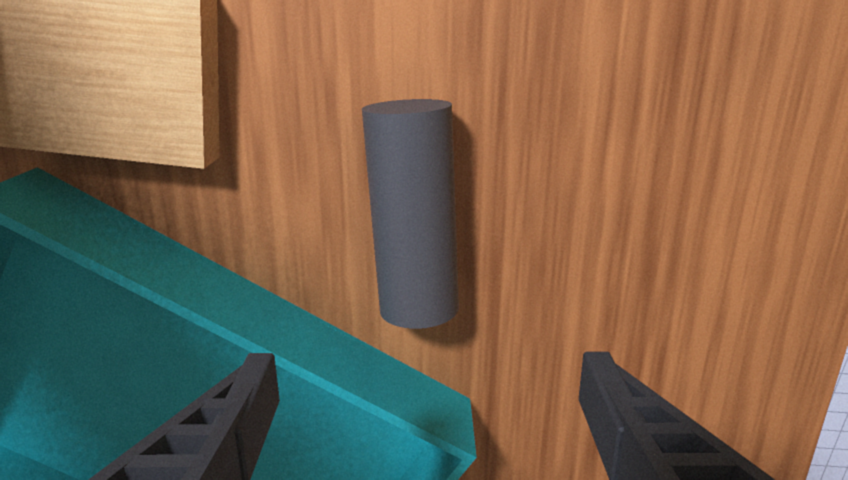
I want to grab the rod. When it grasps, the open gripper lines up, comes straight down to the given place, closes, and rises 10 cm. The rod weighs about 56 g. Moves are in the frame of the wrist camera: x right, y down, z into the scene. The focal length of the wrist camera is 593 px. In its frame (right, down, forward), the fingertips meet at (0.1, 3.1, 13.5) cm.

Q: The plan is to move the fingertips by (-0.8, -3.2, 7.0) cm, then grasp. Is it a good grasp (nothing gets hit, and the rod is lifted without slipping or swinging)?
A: No.

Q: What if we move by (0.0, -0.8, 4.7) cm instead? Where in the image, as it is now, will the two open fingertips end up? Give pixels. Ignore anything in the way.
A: (315, 314) and (539, 313)

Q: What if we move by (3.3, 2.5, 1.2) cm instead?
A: (421, 464) and (698, 463)

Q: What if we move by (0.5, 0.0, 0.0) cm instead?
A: (298, 377) and (601, 376)
